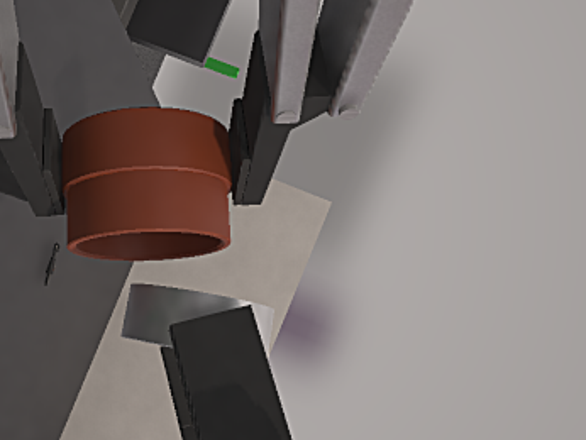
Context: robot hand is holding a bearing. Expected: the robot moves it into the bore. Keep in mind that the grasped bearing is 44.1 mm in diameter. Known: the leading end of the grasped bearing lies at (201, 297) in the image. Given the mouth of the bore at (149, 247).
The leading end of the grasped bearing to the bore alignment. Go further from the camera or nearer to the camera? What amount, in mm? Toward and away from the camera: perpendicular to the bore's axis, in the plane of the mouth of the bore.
Unclear from this view: somewhere between 10.0 mm nearer and 2.0 mm further. A closer look or another angle would help.
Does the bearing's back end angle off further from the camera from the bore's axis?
yes
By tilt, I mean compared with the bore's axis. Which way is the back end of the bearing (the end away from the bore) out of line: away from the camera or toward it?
Away from the camera
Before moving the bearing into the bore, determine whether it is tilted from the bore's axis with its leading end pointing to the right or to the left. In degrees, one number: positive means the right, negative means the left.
12
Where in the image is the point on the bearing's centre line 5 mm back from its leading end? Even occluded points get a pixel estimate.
(199, 313)
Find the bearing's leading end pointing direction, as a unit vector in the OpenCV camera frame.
[0.18, -0.97, 0.19]
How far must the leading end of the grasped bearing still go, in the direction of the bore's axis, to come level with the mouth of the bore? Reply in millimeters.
15.3 mm
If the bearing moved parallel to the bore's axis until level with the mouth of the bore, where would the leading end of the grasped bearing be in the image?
(199, 248)
